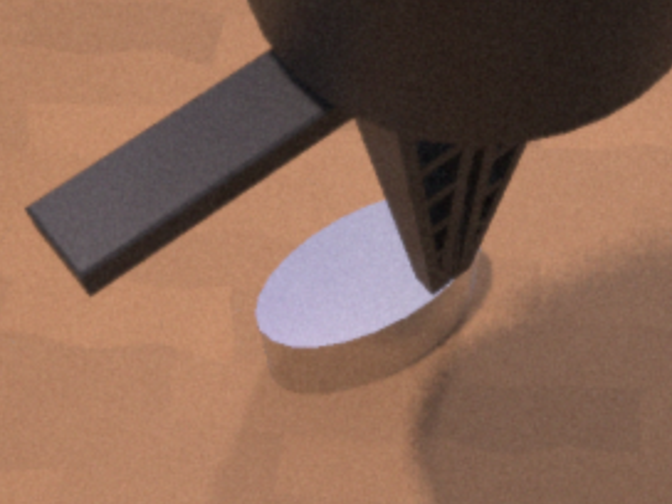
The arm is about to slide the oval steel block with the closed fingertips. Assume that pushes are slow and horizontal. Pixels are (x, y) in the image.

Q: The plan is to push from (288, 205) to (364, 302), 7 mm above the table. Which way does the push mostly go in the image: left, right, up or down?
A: down

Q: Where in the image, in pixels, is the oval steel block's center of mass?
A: (372, 295)

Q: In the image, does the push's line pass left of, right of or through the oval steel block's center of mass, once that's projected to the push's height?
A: Through it

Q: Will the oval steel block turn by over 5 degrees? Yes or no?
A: No
